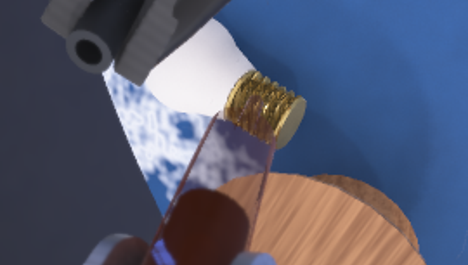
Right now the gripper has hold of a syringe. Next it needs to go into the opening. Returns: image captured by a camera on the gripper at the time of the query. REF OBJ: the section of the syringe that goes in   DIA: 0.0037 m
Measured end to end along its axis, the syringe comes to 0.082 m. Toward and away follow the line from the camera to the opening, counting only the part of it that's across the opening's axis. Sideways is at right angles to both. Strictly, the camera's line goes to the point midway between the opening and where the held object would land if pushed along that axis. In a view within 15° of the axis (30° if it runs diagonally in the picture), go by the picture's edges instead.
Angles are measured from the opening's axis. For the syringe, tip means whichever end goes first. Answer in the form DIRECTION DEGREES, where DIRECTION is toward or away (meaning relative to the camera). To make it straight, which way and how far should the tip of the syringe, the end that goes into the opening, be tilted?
toward 12.4

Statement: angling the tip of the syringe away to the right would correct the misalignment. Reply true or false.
false

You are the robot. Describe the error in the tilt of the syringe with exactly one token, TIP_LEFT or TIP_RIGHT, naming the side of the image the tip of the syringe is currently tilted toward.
TIP_RIGHT

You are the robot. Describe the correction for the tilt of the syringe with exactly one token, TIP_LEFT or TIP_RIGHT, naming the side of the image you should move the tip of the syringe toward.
TIP_LEFT

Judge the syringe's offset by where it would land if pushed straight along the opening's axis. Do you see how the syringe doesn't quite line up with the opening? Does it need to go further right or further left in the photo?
It needs to go further left.
